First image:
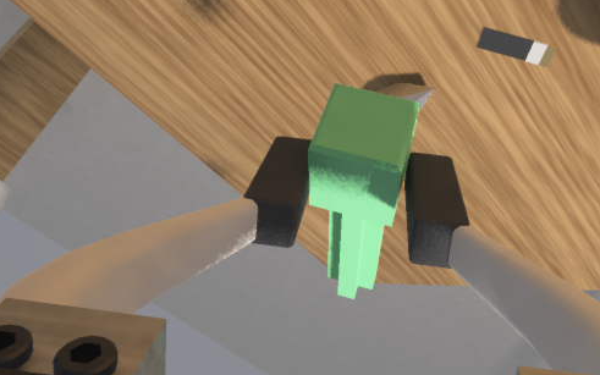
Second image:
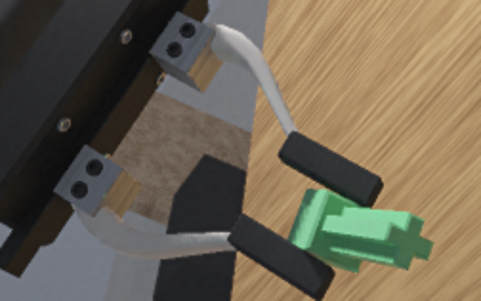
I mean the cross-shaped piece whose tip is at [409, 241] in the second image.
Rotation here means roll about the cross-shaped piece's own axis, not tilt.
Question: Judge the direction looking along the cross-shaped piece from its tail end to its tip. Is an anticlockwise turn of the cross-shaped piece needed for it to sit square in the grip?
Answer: yes
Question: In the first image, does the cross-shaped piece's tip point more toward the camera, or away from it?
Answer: away
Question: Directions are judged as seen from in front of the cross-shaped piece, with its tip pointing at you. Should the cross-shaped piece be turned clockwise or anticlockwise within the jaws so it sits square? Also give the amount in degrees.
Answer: clockwise, 9 degrees
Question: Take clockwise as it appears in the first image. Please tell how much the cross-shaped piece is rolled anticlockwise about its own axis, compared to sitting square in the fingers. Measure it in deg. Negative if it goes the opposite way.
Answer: -9
